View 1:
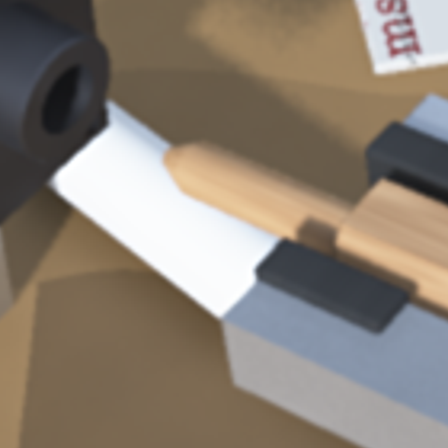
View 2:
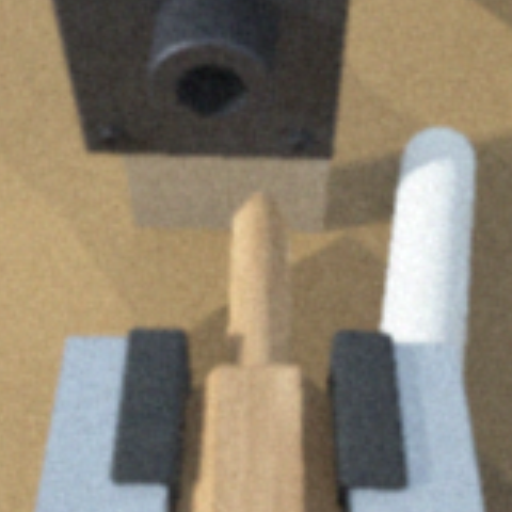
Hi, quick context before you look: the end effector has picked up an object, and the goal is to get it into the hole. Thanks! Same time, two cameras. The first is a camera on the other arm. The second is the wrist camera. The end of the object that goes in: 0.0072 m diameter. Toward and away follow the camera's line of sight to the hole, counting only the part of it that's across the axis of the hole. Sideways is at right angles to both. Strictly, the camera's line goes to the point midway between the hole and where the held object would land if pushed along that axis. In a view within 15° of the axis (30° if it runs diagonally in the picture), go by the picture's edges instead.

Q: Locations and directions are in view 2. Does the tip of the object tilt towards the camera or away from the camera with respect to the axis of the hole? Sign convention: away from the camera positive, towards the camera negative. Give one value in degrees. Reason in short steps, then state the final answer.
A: Tip at (261, 199)
30 mm back along its center line: (259, 393)
If it were straight, that would be at (251, 402)
The difference has a component of 9.2 px towards the camera
At about 3.97 px/mm, that's 9.2 / 3.97 = 2.3 mm
Its tail end leans asin(2.3 / 30) = 4° that way, so its tip points away from the camera
Answer: +4

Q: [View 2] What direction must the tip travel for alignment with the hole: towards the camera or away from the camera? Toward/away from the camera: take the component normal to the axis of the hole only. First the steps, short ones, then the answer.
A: View 2: tip at (261, 199), hole at (211, 91)
View 1: tip at (168, 156), hole at (67, 99)
Let g be the gap along the axis, d the offset away from view 2's camera, and s the offset to the right in view 2
s ≈ 7.7 mm
In view 2 it looks 13.6 mm out along the axis: 0.7 g + 0.72 d - 0.03 s = 13.6
In view 1 it looks 0.3 mm across the axis (down is positive): 0.62 d - 0.78 s = 0.3
Solving: g = 9.3 mm, d = 10.2 mm
Answer: towards

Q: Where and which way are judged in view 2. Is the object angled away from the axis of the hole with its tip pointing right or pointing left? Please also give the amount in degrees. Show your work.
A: Tip at (261, 199)
30 mm back along its center line: (259, 393)
If it were straight, that would be at (251, 402)
The difference has a component of 6.7 px right
At about 8.79 px/mm, that's 6.7 / 8.79 = 0.8 mm
Its tail end leans asin(0.8 / 30) = 2° that way, so its tip points left
Answer: left, 2°
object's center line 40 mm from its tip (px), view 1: (429, 271)
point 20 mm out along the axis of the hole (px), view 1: (190, 166)
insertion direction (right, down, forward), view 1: [-0.80, -0.34, 0.49]
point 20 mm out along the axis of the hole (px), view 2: (198, 210)
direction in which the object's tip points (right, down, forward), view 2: [0.04, -0.77, 0.64]
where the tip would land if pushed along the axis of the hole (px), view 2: (263, 148)
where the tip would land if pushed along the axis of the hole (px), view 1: (113, 127)
